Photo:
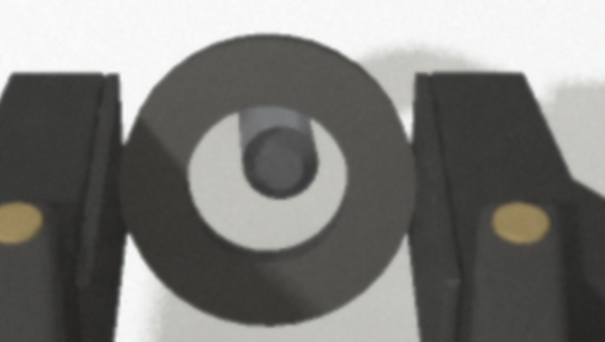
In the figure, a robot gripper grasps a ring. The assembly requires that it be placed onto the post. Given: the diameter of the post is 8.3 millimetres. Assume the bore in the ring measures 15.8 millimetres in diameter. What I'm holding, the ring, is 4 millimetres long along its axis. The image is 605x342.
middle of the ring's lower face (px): x=267, y=174
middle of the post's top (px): x=281, y=168
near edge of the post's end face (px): x=278, y=148
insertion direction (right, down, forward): [-0.04, -0.24, 0.97]

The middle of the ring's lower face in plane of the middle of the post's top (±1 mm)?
no
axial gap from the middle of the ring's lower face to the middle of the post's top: 7 mm
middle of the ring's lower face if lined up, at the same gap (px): x=284, y=192
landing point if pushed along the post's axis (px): x=264, y=151

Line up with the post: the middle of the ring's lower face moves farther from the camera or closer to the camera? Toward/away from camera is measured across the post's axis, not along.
farther

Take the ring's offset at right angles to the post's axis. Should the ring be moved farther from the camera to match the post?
Yes

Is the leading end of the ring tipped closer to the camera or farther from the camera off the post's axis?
farther

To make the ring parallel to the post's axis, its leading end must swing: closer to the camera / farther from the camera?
closer
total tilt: 4.5°
